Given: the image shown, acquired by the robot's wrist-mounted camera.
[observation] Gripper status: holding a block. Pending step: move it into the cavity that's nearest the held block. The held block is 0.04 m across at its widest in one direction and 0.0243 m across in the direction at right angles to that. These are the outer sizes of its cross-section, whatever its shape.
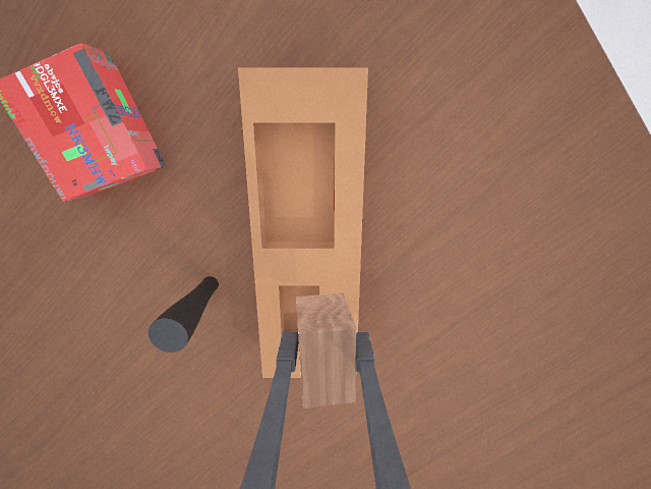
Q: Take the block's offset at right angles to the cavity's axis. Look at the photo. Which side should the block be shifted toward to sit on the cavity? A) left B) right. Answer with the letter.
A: A
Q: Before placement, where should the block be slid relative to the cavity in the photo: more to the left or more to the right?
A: It should be slid more to the left.
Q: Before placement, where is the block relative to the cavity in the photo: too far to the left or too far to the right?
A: It's too far to the right.
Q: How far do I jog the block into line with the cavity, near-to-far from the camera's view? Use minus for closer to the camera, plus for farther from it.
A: +12 mm
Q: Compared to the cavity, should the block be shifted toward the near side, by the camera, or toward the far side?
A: Toward the far side, 12 mm.
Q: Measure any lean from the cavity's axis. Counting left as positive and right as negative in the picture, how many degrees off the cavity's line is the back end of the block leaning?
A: -7°
